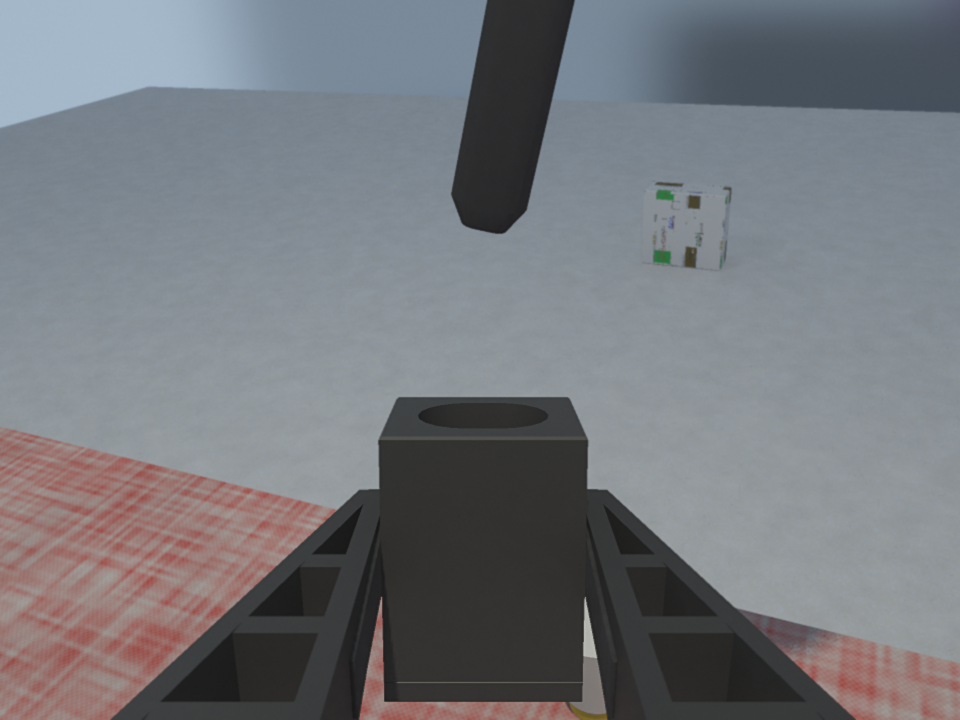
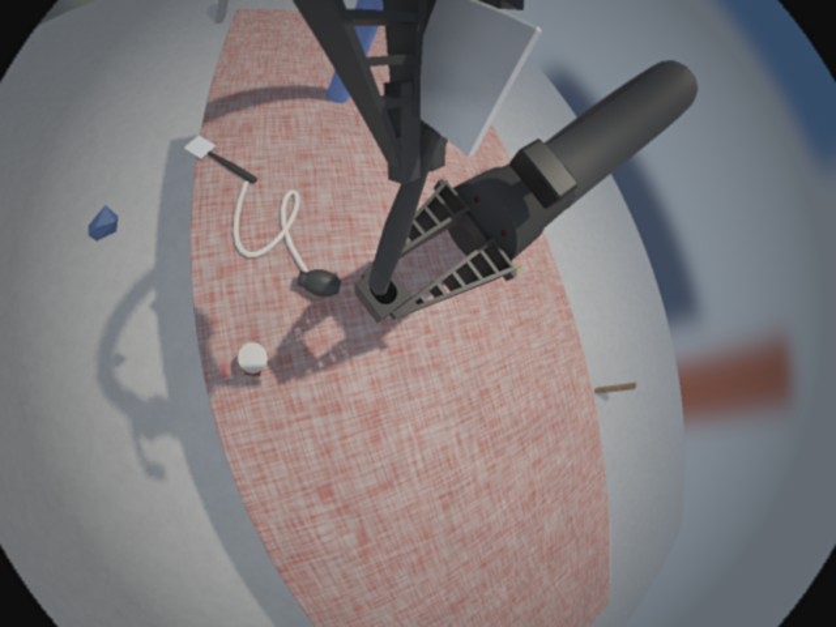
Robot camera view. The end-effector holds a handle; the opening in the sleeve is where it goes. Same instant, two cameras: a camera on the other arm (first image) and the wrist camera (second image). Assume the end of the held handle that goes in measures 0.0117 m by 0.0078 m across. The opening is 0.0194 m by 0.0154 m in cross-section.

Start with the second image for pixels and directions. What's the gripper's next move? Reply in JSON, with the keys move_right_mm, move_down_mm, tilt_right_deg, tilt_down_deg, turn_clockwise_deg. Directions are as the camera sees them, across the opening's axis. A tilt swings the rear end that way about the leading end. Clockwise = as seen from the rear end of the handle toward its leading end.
{"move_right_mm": 6.5, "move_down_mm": -5.0, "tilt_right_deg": -5, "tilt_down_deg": 19, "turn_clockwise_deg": -3}
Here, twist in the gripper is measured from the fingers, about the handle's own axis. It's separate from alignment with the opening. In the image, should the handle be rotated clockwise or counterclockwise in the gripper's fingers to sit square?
counterclockwise
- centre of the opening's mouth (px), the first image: (483, 414)
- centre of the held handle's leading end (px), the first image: (483, 226)
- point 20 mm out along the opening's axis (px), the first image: (483, 280)
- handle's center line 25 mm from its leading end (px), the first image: (518, 57)
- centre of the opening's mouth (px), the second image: (383, 290)
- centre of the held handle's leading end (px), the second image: (376, 289)
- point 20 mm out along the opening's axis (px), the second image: (386, 283)
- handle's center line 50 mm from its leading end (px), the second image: (397, 227)
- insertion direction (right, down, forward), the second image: [-0.20, 0.11, 0.97]
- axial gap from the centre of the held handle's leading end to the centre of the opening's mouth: 27.5 mm
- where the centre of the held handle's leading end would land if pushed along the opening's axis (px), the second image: (373, 297)
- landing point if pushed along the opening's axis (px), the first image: (483, 402)
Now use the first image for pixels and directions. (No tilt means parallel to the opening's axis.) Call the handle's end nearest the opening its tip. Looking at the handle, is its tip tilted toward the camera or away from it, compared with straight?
away
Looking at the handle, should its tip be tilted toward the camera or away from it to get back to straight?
toward
